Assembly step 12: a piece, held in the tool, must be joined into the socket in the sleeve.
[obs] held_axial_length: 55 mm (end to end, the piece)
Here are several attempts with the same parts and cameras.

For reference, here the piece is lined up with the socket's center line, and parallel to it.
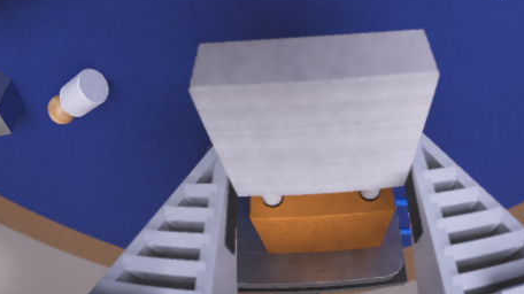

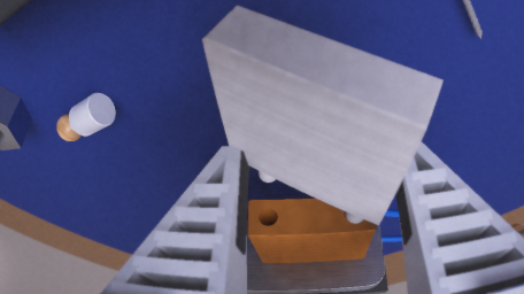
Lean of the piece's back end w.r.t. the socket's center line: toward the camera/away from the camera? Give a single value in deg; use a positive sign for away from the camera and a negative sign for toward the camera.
0

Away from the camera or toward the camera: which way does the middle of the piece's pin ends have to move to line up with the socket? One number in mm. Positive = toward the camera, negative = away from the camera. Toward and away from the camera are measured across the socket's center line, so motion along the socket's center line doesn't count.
0.0

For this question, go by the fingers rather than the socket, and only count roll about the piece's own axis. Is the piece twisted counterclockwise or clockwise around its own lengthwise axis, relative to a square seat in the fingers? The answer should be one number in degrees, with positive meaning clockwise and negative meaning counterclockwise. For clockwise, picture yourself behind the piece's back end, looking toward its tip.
30

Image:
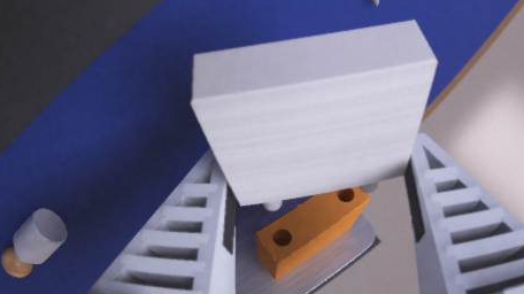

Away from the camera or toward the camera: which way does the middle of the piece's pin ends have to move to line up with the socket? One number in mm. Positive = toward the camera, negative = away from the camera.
-2.1

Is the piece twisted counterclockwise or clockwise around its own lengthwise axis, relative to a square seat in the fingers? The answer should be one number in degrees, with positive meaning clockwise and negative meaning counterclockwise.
-8
